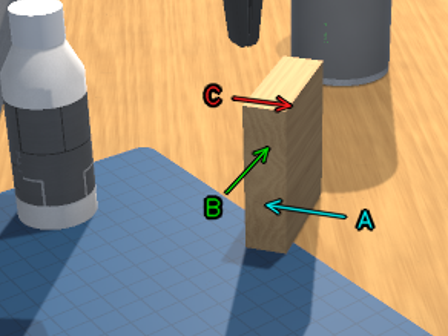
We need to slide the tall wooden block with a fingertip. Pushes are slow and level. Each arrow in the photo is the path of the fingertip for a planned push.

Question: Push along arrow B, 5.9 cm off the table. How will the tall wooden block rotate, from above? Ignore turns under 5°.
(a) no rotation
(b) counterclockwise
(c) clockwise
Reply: a
